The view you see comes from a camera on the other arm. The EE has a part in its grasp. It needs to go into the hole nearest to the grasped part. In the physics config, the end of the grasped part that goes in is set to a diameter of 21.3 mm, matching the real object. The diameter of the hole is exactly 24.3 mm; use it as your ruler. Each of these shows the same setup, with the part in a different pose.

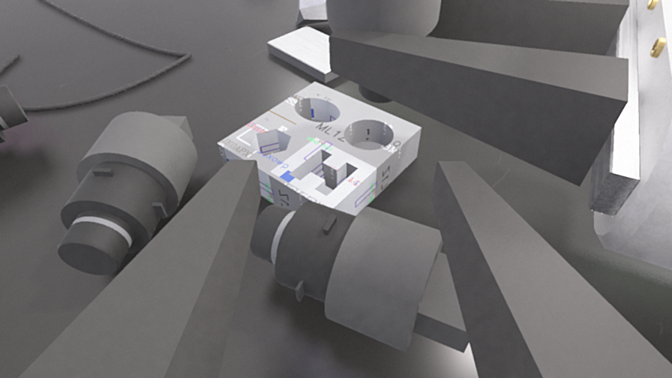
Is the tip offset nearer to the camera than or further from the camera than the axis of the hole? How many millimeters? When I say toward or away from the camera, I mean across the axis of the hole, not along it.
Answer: 3 mm further

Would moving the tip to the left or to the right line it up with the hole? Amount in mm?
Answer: 5 mm left

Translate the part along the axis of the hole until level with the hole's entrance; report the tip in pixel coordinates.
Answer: (378, 131)

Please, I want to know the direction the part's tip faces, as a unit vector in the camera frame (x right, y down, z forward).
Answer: [0.08, 0.56, 0.82]

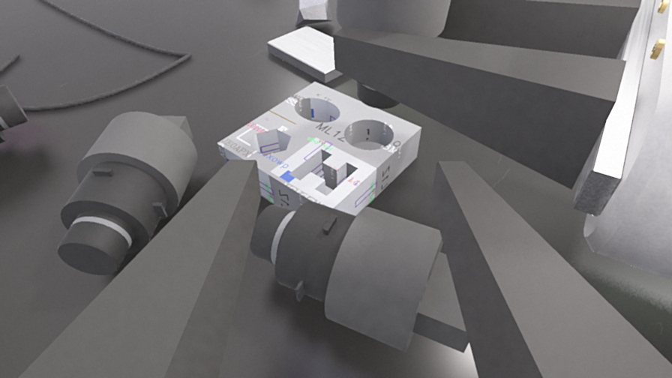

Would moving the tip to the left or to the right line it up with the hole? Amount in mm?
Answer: 4 mm left

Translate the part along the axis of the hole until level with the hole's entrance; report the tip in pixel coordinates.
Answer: (377, 134)

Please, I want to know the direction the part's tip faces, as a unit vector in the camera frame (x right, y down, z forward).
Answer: [-0.03, 0.66, 0.75]

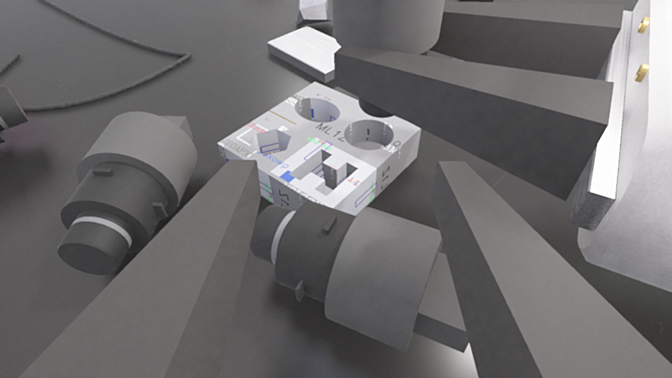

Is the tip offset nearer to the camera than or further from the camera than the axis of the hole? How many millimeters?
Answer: 2 mm further

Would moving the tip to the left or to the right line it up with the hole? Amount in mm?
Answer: 5 mm left

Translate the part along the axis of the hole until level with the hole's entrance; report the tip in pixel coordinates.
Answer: (379, 132)

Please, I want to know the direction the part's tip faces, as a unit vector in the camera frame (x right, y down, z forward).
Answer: [0.04, 0.65, 0.76]

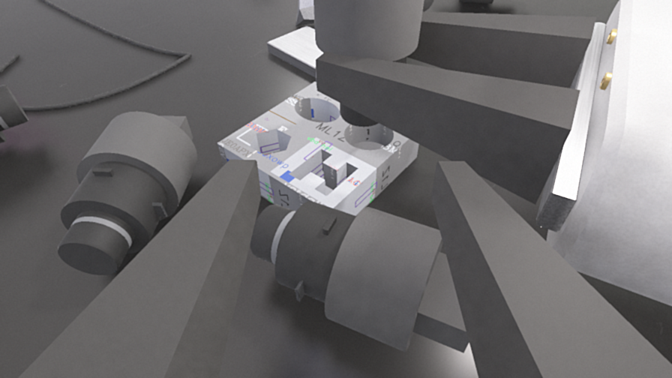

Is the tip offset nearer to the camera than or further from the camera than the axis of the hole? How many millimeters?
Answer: 1 mm nearer

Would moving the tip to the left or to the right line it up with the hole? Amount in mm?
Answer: 3 mm right

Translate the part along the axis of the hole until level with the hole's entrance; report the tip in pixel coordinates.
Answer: (362, 135)

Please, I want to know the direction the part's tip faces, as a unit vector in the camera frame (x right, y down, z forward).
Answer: [0.01, 0.72, 0.69]

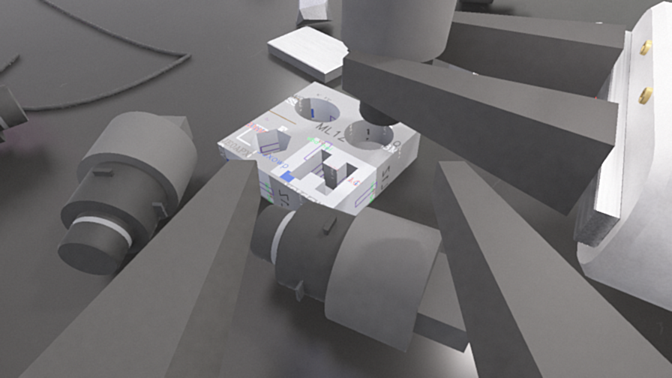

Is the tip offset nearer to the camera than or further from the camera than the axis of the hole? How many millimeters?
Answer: 2 mm nearer

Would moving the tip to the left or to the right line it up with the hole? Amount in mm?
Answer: 6 mm left

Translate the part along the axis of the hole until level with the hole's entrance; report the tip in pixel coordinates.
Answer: (380, 137)

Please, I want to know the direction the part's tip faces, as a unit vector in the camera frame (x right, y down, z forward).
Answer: [-0.04, 0.70, 0.72]

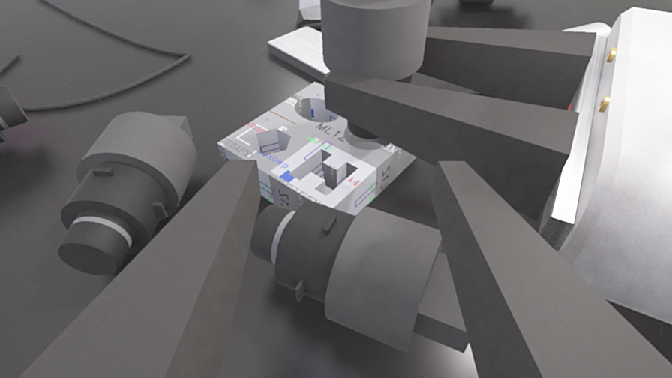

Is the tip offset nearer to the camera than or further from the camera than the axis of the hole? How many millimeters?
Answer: 0 mm

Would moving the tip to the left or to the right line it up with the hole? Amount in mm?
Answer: 0 mm

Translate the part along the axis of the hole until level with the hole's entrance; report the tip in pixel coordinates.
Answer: (368, 134)

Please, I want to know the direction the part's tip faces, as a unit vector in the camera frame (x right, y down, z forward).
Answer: [0.02, 0.70, 0.71]

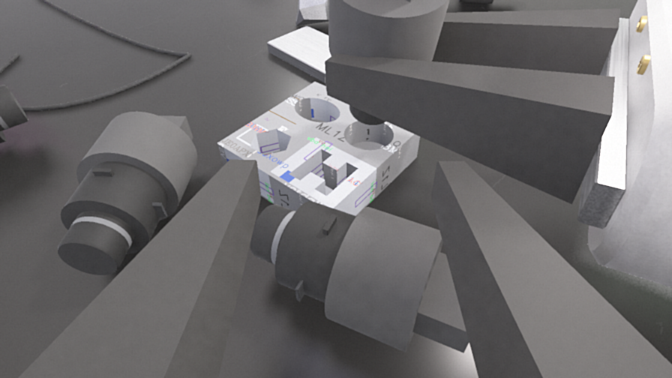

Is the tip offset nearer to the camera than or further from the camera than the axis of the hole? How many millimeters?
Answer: 2 mm further

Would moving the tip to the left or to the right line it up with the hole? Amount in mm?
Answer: 1 mm left

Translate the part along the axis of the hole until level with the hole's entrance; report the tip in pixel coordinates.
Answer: (370, 131)

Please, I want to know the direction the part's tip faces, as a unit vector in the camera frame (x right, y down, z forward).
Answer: [-0.03, 0.52, 0.85]

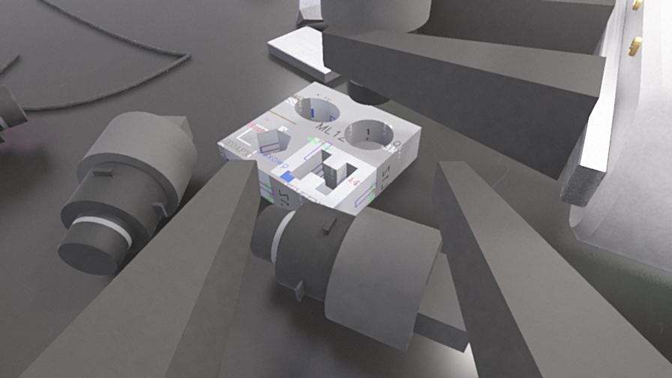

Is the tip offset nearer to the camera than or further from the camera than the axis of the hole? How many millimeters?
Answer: 0 mm

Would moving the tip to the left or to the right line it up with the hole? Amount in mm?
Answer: 0 mm

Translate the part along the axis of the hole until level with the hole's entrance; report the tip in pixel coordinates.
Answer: (368, 134)

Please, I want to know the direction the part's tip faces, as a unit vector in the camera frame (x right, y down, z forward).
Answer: [0.02, 0.70, 0.71]
